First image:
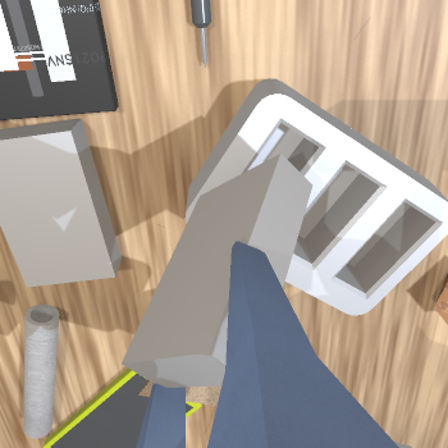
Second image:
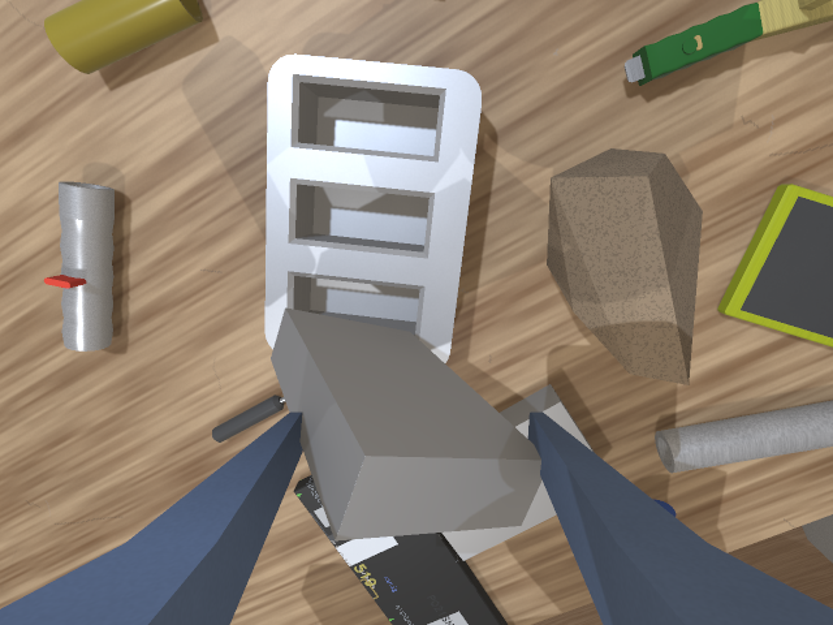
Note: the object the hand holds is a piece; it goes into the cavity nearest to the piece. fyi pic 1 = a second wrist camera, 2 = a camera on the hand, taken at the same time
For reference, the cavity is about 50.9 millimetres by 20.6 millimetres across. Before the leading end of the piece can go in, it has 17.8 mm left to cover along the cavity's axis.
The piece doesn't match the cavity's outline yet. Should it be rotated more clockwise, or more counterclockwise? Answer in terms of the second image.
It should be rotated more counterclockwise.
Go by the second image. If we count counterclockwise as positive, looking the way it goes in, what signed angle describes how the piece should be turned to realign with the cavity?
14°
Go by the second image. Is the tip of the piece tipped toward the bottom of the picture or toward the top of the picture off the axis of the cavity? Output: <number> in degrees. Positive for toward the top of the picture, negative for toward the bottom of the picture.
7
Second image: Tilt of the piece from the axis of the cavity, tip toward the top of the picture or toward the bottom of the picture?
up
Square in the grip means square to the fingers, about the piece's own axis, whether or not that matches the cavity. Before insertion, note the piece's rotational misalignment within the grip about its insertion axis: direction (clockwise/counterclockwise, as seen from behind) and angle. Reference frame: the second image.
Clockwise, 21°
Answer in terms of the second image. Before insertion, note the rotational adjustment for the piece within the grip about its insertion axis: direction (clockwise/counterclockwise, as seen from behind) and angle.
Counterclockwise, 21°
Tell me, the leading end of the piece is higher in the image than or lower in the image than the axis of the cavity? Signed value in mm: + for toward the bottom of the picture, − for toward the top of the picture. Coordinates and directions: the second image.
9.1
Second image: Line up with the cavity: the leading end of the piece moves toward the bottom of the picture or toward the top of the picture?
up
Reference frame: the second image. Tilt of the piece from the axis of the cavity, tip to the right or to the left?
left
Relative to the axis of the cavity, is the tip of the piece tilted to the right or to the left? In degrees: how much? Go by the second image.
29° left
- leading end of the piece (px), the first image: (252, 191)
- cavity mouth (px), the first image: (267, 182)
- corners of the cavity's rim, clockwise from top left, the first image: (281, 124), (320, 148), (254, 234), (218, 214)
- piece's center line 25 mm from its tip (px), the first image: (234, 237)
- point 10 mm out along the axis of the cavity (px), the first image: (269, 192)
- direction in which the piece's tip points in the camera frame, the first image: [0.32, -0.77, 0.55]
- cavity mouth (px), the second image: (354, 308)
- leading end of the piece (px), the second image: (344, 344)
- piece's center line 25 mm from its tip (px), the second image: (367, 375)
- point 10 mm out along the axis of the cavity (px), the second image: (348, 315)
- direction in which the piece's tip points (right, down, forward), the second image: [-0.43, -0.34, 0.84]
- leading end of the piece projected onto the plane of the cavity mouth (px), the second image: (354, 330)
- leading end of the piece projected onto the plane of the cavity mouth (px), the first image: (249, 173)
